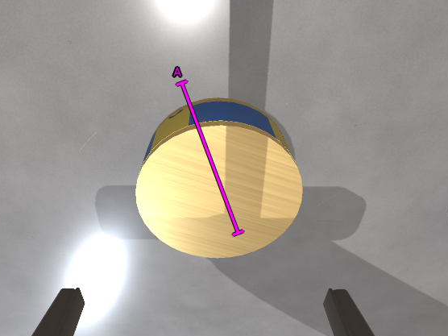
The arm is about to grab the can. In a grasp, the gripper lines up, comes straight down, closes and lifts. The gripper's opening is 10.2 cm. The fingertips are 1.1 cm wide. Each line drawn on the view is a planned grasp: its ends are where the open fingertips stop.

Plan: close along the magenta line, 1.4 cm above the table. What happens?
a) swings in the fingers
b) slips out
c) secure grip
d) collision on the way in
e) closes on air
c
